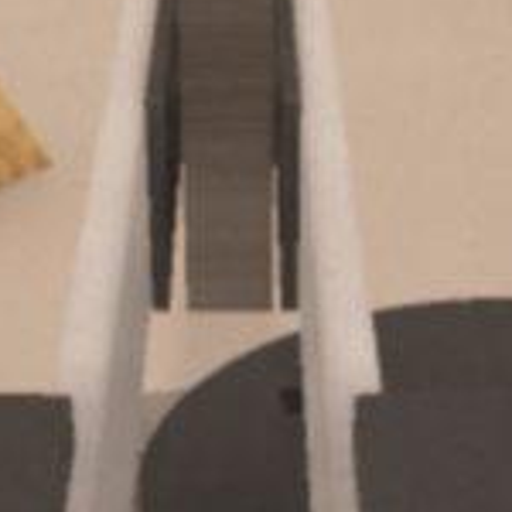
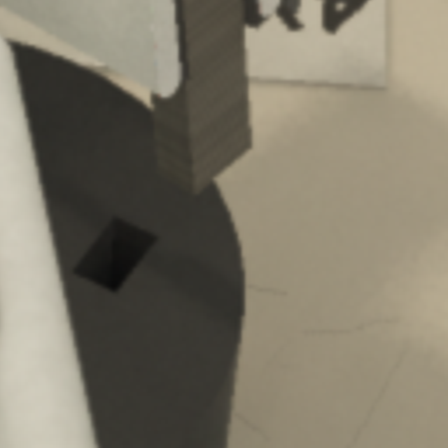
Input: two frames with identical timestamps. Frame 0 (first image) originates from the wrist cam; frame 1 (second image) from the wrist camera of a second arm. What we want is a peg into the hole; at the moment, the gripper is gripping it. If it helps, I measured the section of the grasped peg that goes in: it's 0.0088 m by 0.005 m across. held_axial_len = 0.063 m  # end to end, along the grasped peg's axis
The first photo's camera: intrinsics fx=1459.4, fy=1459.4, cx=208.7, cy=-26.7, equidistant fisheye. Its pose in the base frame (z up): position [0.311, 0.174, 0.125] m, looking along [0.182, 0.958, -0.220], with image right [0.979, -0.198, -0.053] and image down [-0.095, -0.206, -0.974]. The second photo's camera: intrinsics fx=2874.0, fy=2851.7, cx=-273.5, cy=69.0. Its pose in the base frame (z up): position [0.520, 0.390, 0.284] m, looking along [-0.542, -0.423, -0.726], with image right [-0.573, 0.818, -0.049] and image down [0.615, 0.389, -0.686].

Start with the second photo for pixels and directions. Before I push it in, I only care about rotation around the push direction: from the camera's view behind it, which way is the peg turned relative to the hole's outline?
Clockwise

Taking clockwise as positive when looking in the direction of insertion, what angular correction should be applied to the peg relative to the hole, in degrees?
-13°

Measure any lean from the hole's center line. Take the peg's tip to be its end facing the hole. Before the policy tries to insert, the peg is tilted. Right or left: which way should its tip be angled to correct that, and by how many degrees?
Left, 8 degrees

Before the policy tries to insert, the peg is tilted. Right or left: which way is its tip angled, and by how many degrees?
Right, 8 degrees

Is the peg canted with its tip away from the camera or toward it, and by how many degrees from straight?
Tip toward the camera, 3°

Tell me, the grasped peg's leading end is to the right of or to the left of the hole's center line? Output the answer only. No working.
Right

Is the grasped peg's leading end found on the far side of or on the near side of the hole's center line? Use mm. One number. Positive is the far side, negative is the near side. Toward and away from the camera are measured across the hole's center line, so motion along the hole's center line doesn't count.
5

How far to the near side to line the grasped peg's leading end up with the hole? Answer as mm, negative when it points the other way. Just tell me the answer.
5
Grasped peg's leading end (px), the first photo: (229, 299)
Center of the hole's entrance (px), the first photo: (324, 395)
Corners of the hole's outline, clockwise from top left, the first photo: (275, 390), (359, 376), (374, 400), (288, 414)
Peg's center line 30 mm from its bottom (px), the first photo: (226, 31)
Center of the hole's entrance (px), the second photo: (115, 254)
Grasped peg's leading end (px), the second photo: (205, 160)
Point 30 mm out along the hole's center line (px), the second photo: (130, 58)
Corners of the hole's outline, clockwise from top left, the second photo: (114, 216), (159, 236), (115, 293), (70, 271)
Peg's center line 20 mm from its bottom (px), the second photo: (193, 17)
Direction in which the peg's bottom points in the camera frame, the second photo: [0.17, 0.73, 0.66]
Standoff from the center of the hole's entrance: 10 mm
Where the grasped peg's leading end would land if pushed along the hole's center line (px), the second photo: (198, 223)
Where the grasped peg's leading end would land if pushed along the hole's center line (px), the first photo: (234, 384)

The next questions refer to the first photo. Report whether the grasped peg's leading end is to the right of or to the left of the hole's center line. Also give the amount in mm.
Left, 9 mm
